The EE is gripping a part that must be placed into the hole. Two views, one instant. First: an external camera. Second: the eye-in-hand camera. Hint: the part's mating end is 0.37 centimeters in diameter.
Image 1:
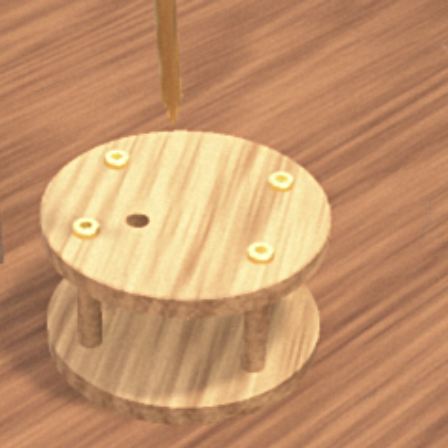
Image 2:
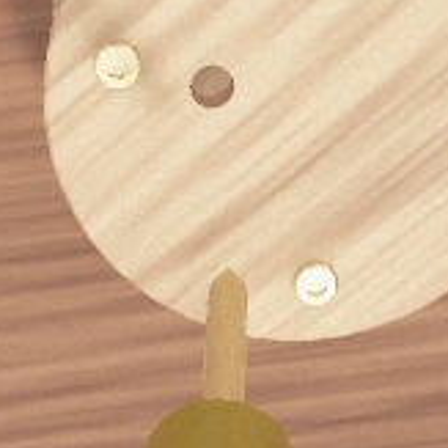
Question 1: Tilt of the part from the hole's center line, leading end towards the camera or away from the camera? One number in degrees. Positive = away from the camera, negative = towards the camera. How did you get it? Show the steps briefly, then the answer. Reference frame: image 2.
Leading end at [229, 270]
30 mm back along its center line: [222, 404]
If it were straight, that would be at [250, 408]
The difference has a component of 8.4 px towards the camera
At about 10.69 px/mm, that's 8.4 / 10.69 = 0.8 mm
Its rear end leans asin(0.8 / 30) = 2° that way, so its leading end points away from the camera
Answer: 2
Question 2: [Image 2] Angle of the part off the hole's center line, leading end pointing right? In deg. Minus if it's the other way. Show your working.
Leading end at [229, 270]
30 mm back along its center line: [222, 404]
If it were straight, that would be at [250, 408]
The difference has a component of 27.3 px left
At about 12.02 px/mm, that's 27.3 / 12.02 = 2.3 mm
Its rear end leans asin(2.3 / 30) = 4° that way, so its leading end points right
Answer: 4
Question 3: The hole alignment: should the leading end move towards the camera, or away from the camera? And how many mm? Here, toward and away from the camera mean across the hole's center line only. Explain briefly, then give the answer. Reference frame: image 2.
Image 2: leading end at [229, 270], hole at [212, 86]
Image 1: leading end at [173, 124], hole at [137, 220]
Let g be the gap along the axis, d the offset away from image 2's camera, and s the offset to the right in image 2
s ≈ -1.3 mm
In image 2 it looks 17.7 mm out along the axis: 0.29 g + 0.96 d + 0.01 s = 17.7
In image 1 it looks 17.0 mm out along the axis: 0.82 g - 0.41 d + 0.41 s = 17.0
Solving: g = 26.6 mm, d = 10.4 mm
Answer: 10.4 mm towards
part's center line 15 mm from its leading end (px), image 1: [168, 48]
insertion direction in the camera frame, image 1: [-0.03, 0.71, 0.70]
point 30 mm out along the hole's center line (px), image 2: [228, 179]
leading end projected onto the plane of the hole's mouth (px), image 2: [215, 179]
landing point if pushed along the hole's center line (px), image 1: [171, 246]
